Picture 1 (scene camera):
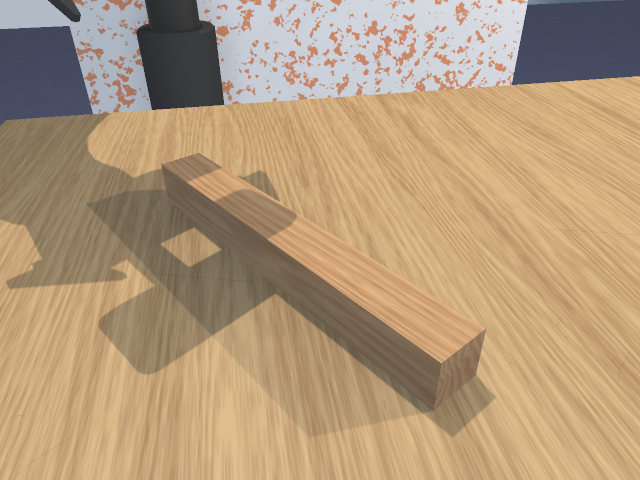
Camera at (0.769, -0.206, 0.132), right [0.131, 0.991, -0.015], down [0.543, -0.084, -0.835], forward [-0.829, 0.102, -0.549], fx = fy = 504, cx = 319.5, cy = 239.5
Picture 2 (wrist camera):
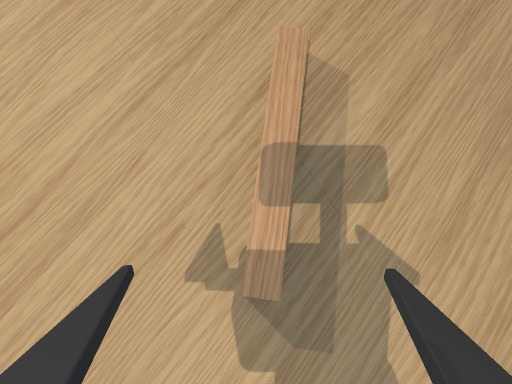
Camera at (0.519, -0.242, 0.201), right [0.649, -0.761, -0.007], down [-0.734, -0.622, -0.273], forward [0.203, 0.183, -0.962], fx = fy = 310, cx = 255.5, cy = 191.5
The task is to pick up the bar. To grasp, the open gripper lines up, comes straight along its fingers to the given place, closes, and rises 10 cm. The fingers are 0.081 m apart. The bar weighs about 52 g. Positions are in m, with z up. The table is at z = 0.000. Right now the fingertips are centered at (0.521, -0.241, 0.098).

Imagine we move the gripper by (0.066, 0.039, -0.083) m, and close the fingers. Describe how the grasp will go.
It's held firmly, and lifts cleanly.

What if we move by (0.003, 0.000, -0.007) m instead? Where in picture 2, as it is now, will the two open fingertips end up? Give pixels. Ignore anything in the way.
(148, 262) and (382, 265)

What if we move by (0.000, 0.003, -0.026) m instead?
(153, 267) and (353, 269)

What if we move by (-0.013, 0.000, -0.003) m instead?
(107, 302) and (357, 305)

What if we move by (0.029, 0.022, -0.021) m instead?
(165, 182) and (359, 184)
